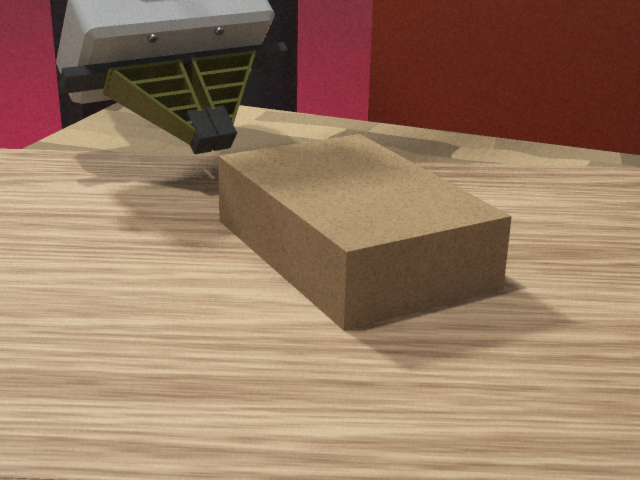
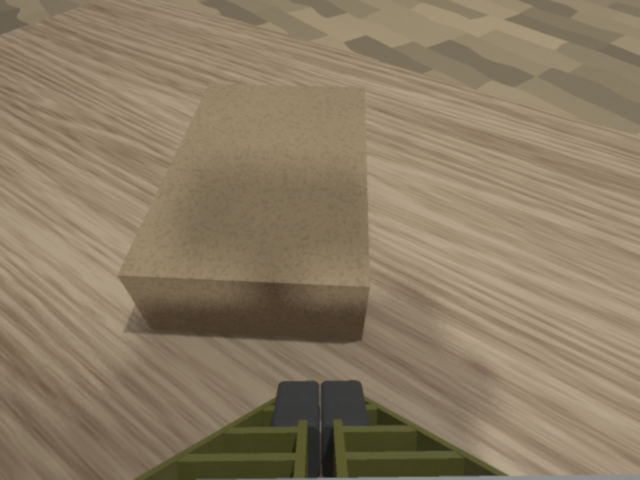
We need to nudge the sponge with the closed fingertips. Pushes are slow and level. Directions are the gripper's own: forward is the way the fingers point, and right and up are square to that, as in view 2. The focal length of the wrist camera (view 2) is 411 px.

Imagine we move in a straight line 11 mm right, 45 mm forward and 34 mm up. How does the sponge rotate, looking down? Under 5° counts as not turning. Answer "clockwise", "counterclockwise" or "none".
counterclockwise

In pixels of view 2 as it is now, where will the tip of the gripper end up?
(351, 231)

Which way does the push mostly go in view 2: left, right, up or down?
up

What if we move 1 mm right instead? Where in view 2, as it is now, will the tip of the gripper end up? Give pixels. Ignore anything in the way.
(323, 404)

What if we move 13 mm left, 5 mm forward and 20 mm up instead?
(264, 319)

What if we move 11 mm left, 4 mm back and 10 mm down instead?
(274, 454)

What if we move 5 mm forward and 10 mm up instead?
(319, 355)
